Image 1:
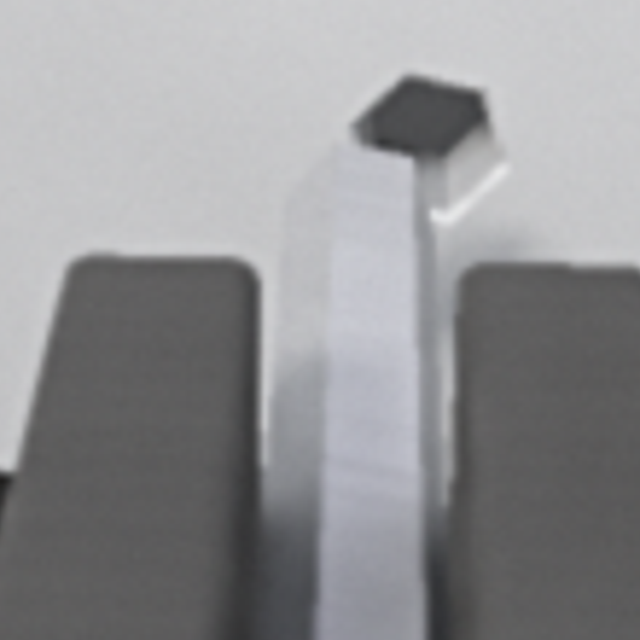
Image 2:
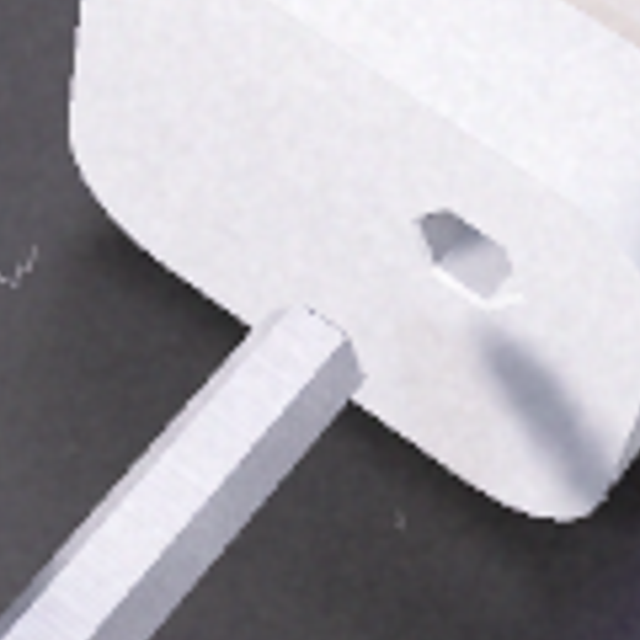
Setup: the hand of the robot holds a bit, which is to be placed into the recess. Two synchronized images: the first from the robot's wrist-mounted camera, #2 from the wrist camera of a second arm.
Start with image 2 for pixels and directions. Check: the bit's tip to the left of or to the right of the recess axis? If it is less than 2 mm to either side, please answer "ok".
Left
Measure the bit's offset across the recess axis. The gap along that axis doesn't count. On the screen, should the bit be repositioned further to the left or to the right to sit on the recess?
It should be repositioned further to the right.
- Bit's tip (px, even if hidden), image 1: [360, 206]
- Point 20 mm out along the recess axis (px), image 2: [307, 450]
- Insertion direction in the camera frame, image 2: [0.63, -0.57, 0.53]
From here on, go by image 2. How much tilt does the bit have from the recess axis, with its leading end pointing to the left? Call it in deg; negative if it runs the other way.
0
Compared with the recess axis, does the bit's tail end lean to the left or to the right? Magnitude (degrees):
0°
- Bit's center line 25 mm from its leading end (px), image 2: [104, 593]
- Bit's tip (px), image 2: [320, 341]
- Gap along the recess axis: 12 mm
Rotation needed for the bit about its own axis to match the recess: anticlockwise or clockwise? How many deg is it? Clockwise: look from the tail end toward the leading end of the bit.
Clockwise, 2°
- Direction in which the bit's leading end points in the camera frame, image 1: [0.00, -0.43, 0.90]
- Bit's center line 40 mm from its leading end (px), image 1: [353, 547]
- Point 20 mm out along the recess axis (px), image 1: [434, 279]
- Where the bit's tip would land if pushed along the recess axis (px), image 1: [362, 129]
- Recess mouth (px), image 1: [429, 148]
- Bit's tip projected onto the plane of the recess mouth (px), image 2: [419, 226]
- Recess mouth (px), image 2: [466, 260]
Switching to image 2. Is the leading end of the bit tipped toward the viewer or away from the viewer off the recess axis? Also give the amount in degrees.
0°
